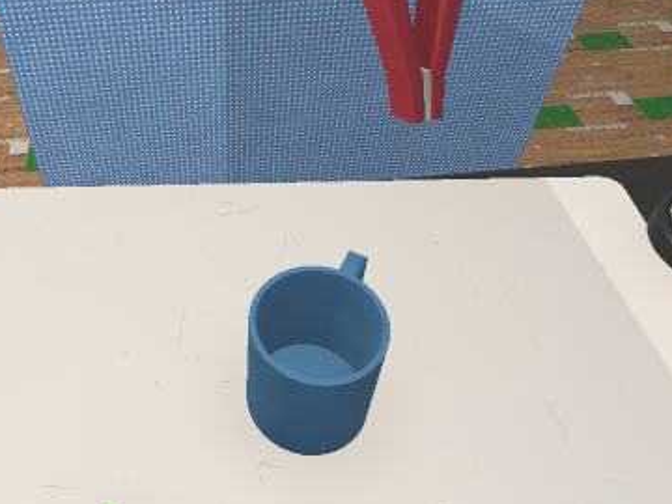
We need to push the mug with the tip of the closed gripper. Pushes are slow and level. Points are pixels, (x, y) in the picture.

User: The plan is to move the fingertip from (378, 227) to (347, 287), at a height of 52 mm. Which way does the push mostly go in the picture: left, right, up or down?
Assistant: down

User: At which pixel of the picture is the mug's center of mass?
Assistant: (315, 358)

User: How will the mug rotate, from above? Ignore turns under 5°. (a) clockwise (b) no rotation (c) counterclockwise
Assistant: b
